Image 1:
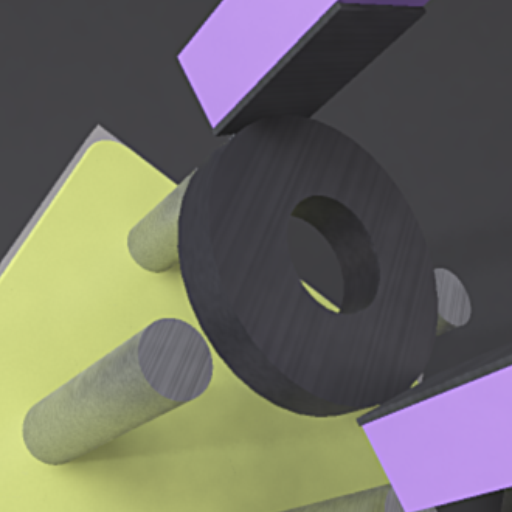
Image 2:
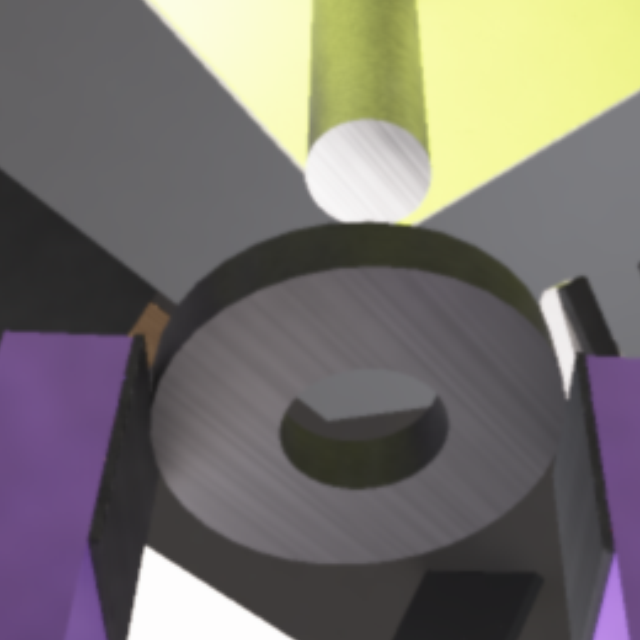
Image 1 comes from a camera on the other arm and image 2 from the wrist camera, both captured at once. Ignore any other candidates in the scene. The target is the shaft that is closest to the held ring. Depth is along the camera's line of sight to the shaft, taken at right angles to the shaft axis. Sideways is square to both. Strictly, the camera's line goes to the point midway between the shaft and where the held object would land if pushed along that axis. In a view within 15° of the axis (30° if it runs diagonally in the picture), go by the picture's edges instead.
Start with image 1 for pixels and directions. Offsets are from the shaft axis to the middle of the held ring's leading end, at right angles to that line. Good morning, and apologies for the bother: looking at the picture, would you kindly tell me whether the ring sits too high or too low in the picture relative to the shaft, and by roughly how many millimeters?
Too high, by 2 mm
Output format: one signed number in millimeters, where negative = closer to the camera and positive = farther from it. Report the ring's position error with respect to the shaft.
-1
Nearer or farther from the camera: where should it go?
farther
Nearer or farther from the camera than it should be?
nearer
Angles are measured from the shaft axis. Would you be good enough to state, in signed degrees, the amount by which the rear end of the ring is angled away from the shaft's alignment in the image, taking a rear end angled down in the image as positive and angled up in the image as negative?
+4°
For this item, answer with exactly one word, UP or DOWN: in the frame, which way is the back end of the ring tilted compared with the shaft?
DOWN
